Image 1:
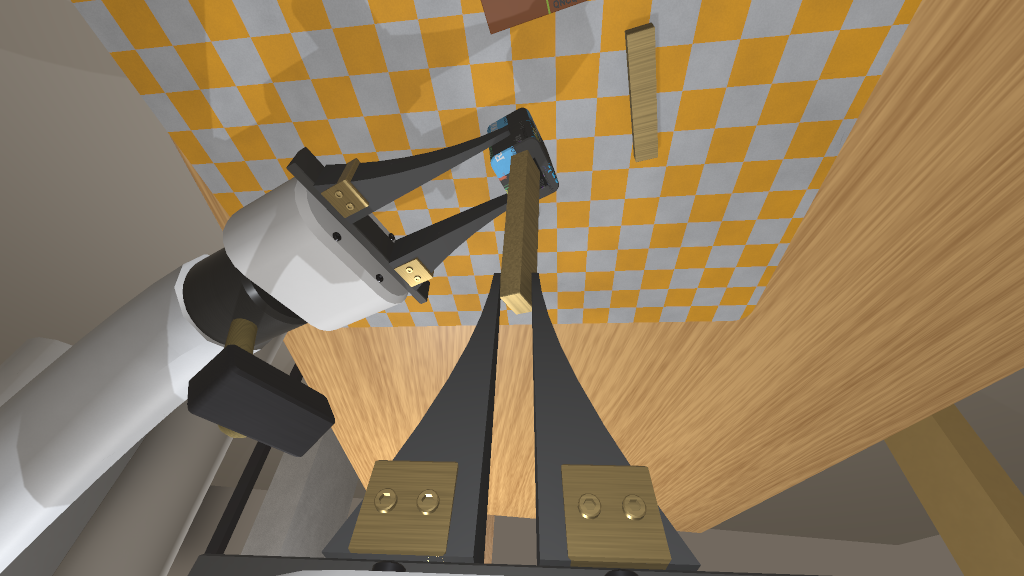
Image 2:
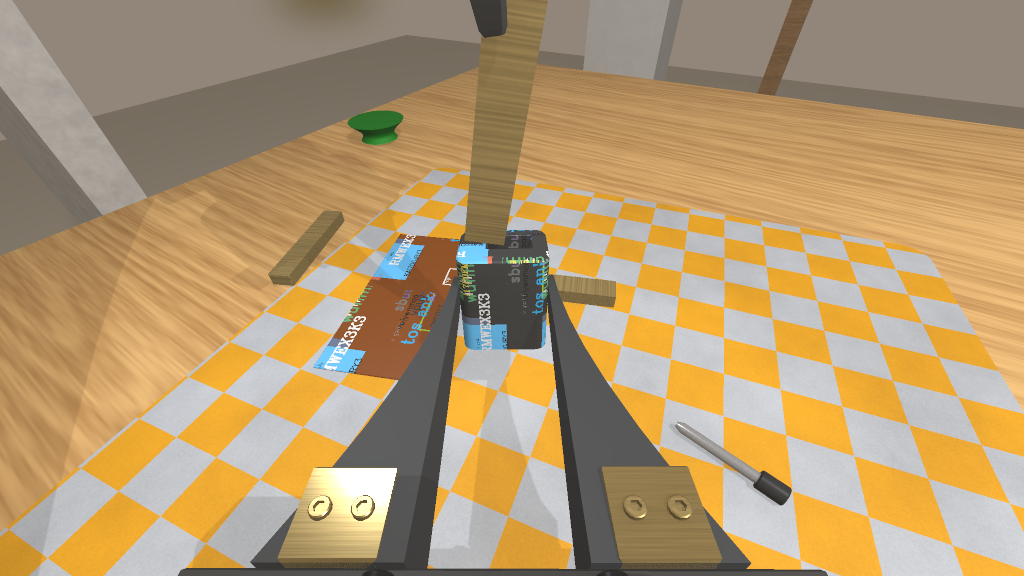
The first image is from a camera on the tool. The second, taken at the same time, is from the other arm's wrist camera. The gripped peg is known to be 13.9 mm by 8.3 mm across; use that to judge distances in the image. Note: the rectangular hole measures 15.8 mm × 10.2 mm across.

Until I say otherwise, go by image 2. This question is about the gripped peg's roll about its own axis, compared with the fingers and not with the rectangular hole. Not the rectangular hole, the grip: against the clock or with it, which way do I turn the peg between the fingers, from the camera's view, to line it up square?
with
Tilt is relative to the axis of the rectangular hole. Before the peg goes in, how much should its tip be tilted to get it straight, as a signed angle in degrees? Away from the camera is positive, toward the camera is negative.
-14°
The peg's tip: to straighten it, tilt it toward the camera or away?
Toward, by 14°.
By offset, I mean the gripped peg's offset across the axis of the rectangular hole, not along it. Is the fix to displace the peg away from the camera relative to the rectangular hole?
No
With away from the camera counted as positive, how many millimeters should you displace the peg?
-0.8 mm
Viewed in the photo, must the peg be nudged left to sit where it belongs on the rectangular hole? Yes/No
No
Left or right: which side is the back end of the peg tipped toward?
Right
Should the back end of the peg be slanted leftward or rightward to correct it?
It should be slanted leftward.
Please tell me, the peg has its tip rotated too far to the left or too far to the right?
Too far to the left.
